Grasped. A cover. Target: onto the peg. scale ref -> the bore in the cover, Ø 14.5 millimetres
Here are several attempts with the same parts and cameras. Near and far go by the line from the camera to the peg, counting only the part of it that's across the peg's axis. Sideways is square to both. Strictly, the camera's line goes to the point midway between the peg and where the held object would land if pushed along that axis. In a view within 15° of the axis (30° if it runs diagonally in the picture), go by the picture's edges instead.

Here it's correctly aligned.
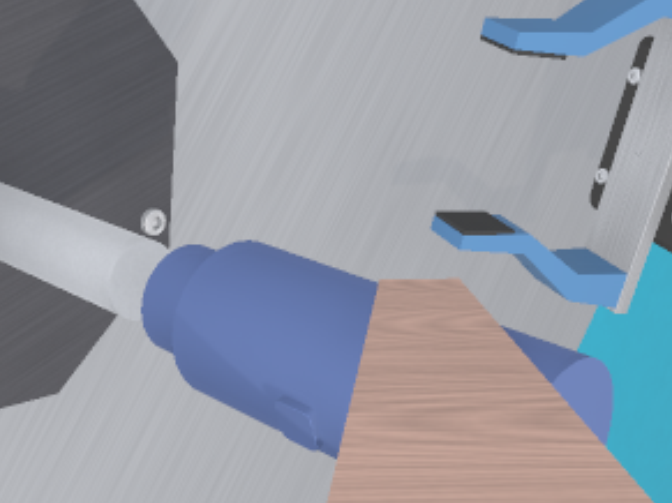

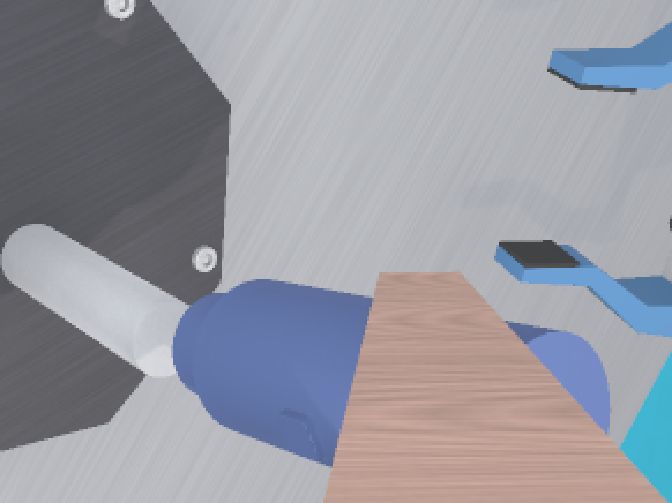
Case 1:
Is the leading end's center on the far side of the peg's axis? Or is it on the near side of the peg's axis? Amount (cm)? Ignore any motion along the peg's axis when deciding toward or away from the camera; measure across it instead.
far side, 0.23 cm

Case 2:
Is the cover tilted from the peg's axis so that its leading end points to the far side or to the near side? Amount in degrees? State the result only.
far side, 8°

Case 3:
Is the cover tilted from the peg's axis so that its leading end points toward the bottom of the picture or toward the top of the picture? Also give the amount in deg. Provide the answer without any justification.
down, 9°
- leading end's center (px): (217, 345)
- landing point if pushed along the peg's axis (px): (188, 327)

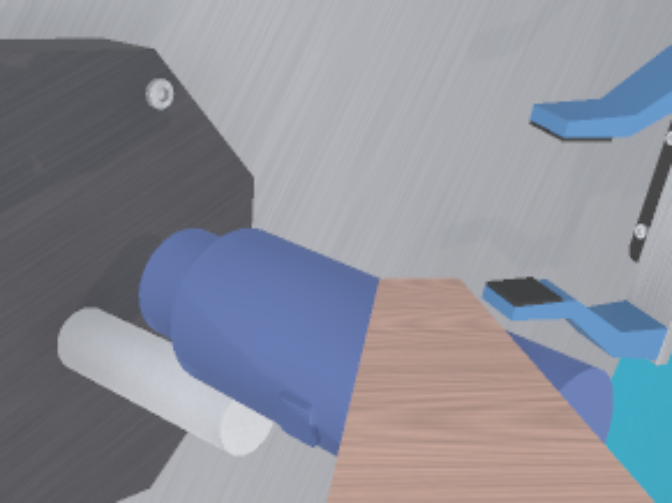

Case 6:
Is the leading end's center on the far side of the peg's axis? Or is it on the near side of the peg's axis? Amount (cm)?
near side, 3.06 cm

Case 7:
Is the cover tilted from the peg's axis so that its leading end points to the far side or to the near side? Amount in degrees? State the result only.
near side, 2°

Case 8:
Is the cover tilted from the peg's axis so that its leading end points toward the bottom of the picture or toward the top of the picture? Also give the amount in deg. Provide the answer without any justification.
up, 3°
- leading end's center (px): (182, 281)
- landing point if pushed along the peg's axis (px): (179, 280)

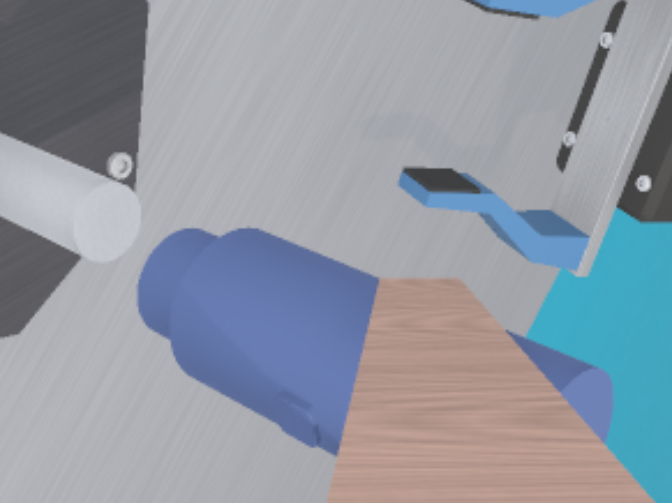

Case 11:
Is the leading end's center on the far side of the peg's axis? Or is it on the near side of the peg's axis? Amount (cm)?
far side, 0.22 cm

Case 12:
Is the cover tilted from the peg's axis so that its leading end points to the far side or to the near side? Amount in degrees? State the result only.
0°

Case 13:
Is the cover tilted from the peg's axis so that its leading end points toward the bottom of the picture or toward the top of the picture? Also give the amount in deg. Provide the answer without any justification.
0°
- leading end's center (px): (180, 281)
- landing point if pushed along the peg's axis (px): (107, 247)

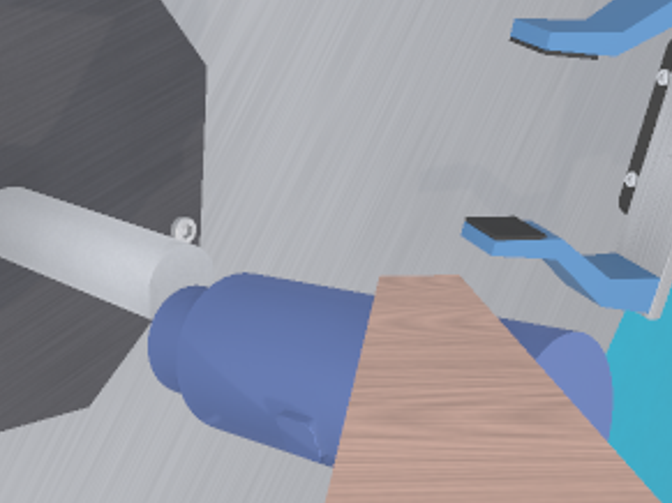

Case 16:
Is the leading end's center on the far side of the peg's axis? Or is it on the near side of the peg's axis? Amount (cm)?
far side, 0.45 cm

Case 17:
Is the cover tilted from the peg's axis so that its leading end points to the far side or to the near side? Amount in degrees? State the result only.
far side, 4°

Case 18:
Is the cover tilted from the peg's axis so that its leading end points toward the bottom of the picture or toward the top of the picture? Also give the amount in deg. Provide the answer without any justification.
down, 6°
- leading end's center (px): (190, 339)
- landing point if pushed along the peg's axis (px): (184, 336)

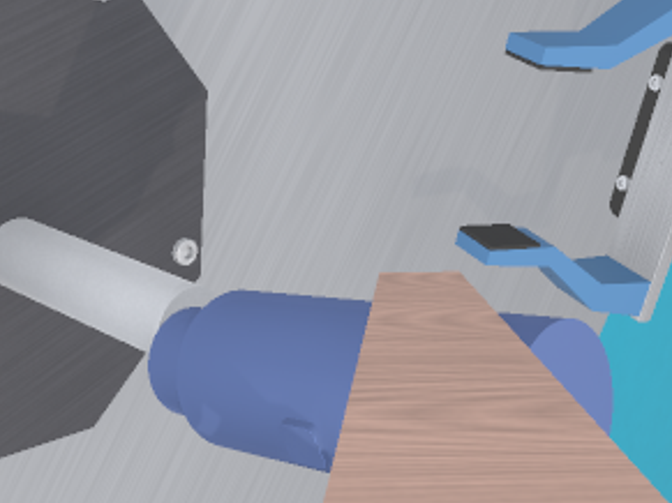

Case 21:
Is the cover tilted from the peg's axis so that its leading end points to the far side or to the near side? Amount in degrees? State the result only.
far side, 8°

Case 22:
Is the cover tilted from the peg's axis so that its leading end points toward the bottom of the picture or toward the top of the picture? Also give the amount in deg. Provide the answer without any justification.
down, 10°
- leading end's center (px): (191, 361)
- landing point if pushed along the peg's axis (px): (183, 357)

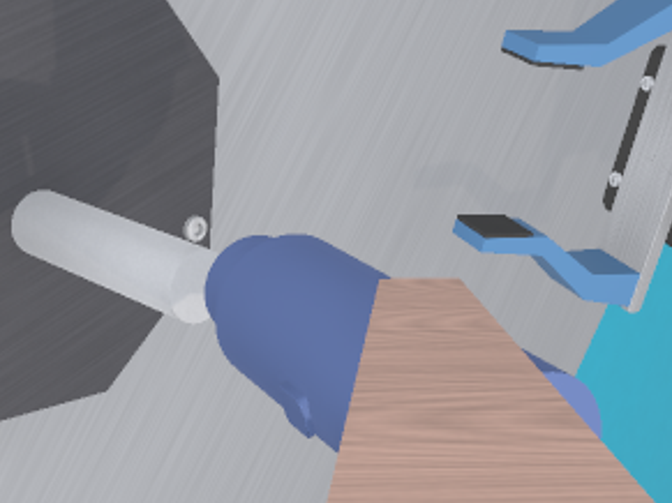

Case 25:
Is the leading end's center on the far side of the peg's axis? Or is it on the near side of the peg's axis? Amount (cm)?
near side, 0.28 cm

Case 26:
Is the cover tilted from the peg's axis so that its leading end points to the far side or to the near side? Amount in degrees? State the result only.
far side, 15°

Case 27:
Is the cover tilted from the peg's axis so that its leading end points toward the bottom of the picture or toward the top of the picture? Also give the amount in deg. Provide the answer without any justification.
up, 7°
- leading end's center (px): (252, 285)
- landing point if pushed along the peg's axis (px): (197, 264)

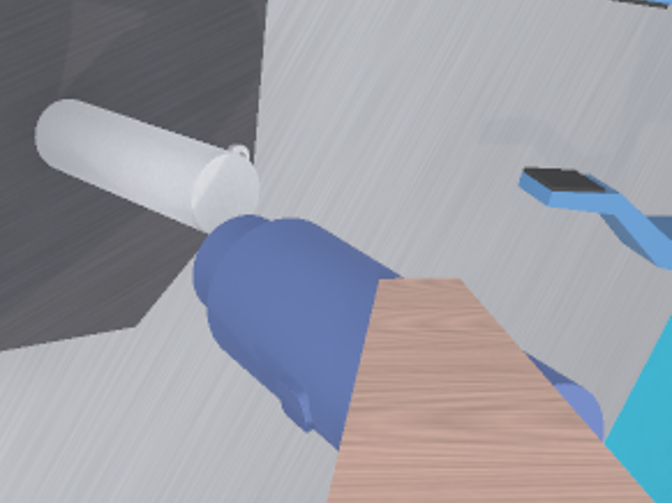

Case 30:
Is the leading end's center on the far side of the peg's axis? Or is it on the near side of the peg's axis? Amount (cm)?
far side, 0.60 cm

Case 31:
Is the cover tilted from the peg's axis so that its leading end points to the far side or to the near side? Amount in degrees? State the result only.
far side, 7°

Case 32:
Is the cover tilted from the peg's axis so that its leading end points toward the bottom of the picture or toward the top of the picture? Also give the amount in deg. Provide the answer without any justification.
up, 7°
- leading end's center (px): (240, 265)
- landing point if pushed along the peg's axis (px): (229, 260)
